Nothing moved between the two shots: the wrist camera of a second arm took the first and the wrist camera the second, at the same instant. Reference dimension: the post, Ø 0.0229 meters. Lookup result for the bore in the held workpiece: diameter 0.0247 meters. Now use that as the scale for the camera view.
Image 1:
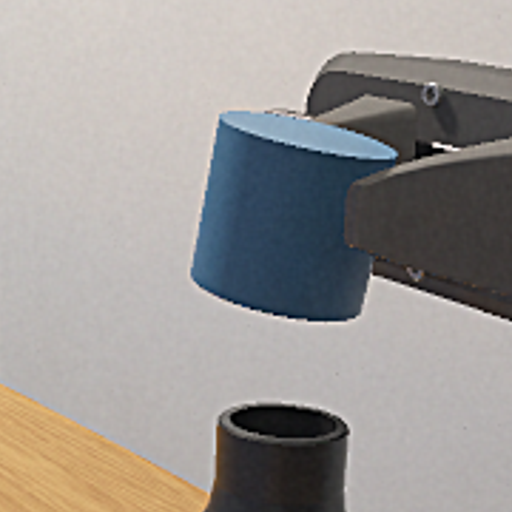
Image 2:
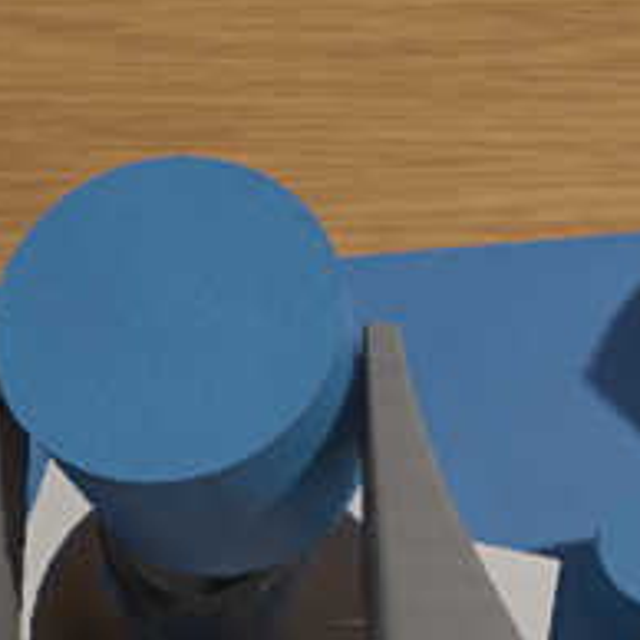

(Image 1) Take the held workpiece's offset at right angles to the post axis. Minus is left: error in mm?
-2.5 mm
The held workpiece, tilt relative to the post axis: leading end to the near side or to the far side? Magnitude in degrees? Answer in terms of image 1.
3 degrees to the far side
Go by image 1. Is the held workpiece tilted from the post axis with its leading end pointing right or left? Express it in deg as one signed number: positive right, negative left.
-9
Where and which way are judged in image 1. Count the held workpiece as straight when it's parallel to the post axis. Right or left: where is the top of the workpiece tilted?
right
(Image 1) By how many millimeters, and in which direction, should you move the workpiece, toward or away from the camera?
3.2 mm toward the camera
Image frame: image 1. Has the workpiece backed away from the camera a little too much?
Yes
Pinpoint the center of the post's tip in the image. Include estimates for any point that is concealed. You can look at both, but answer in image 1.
(283, 421)
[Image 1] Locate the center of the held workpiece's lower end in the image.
(275, 292)
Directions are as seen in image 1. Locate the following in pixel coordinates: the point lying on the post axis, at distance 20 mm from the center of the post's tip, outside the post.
(290, 308)
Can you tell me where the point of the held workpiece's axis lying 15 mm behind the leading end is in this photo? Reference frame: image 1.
(293, 208)
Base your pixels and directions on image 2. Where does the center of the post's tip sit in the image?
(198, 517)
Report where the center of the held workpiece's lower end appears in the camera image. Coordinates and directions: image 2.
(225, 432)
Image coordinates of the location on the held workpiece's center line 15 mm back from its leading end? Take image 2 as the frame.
(196, 373)
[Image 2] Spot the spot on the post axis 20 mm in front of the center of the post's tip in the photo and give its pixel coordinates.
(185, 441)
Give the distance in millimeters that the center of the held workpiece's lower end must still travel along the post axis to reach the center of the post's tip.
22.0 mm
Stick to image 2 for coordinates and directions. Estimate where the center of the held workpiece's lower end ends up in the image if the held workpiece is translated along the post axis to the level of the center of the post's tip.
(234, 518)
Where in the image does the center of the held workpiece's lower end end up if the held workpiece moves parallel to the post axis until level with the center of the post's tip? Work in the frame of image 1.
(269, 414)
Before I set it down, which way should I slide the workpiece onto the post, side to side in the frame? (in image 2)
Left
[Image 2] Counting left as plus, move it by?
4.1 mm
